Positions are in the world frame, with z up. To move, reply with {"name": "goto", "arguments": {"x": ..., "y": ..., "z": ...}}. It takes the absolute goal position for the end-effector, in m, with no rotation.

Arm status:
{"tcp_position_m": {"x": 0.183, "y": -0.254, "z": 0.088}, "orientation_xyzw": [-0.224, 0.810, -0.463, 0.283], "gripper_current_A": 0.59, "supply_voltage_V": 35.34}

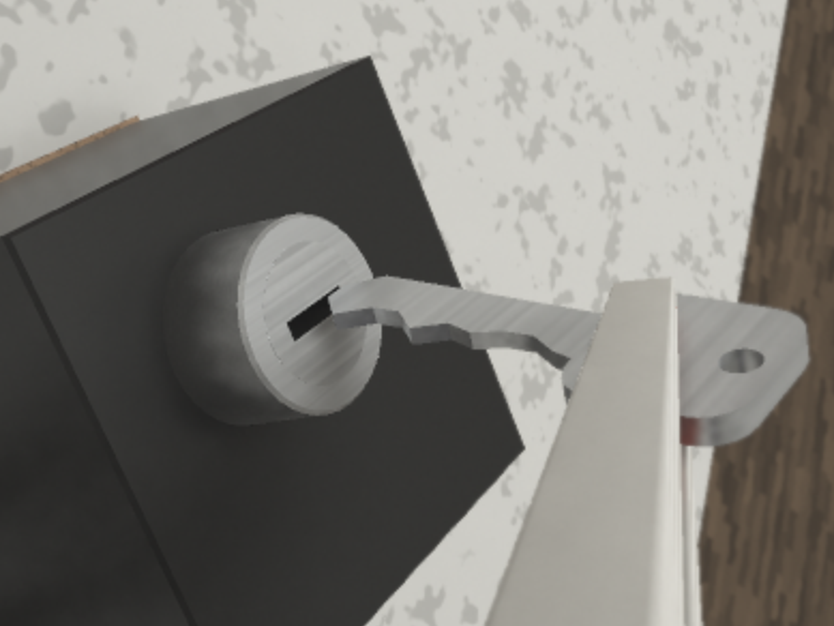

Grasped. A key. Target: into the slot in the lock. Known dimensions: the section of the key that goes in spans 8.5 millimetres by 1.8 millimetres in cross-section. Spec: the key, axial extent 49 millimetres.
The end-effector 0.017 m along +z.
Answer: {"name": "goto", "arguments": {"x": 0.183, "y": -0.254, "z": 0.105}}
